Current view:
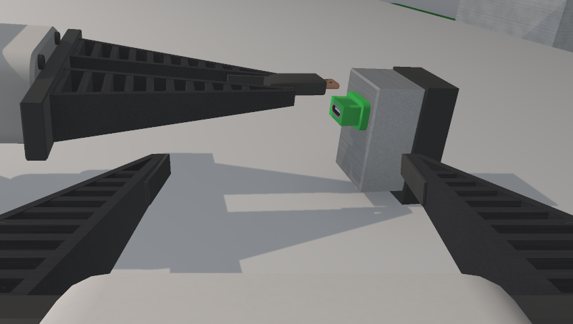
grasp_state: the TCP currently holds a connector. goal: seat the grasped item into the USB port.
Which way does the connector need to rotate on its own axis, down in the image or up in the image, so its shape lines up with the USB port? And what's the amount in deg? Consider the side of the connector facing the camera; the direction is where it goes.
0.0°
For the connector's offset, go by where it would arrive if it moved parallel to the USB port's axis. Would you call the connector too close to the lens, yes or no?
Yes
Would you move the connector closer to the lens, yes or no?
No
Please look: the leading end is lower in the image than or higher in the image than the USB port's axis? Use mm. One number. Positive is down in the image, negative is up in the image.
-11.3
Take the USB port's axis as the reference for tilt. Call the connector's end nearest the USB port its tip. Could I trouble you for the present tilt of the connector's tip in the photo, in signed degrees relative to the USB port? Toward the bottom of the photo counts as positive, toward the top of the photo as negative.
-1.7°
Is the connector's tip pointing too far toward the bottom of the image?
No
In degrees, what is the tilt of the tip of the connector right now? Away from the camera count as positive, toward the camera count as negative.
+4.5°
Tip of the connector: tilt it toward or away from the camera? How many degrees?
Toward, 4.5°
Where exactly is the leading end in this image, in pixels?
(335, 83)
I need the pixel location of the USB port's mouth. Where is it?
(336, 110)
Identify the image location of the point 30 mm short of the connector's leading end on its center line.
(268, 84)
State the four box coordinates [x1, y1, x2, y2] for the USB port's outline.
[332, 104, 340, 116]
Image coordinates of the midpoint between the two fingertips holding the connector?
(288, 89)
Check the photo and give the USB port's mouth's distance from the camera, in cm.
22.7 cm
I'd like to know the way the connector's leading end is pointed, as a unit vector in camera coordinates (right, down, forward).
[0.93, -0.06, 0.36]
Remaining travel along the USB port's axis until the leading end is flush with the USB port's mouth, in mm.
2.1 mm
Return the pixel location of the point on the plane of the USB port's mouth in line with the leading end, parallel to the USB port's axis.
(340, 83)
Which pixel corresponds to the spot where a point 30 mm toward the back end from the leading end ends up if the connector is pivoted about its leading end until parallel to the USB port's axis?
(266, 82)
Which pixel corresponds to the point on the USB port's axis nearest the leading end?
(331, 110)
